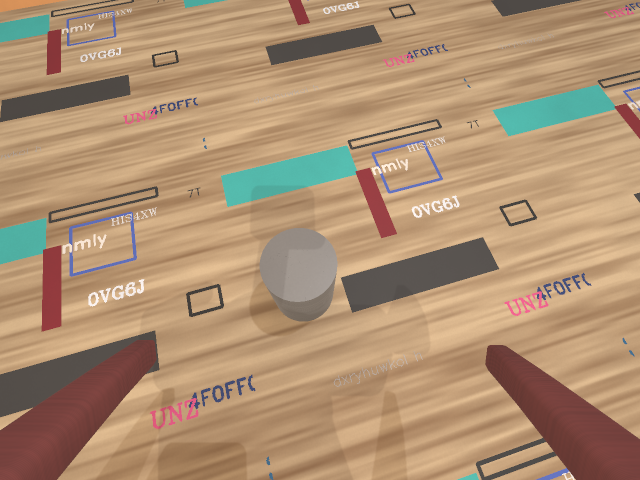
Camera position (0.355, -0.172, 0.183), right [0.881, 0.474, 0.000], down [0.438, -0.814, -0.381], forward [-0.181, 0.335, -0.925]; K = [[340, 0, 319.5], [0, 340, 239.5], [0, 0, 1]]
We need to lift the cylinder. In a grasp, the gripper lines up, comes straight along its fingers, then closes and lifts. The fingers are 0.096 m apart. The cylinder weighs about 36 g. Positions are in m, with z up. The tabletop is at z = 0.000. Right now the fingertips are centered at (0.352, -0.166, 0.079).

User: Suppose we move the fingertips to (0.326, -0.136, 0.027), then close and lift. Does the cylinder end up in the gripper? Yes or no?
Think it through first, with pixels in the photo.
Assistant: Open fingertips: (201, 275) and (402, 277)
Their height above the table: 0.027 m
Way in: clear.
The fingers overlap it by 0.028 m from their tips.
Width at the pads: 0.031 m
Once gripped, the pads press on it head-on.
Weight: about 36 g
Center of mass: (301, 279)
The pads can hold that.
Answer: Yes

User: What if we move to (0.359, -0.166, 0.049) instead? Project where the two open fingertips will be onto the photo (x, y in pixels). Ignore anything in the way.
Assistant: (207, 366) and (467, 370)

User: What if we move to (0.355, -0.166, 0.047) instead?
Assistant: (201, 362) and (456, 366)

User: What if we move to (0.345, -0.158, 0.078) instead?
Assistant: (156, 316) and (471, 321)
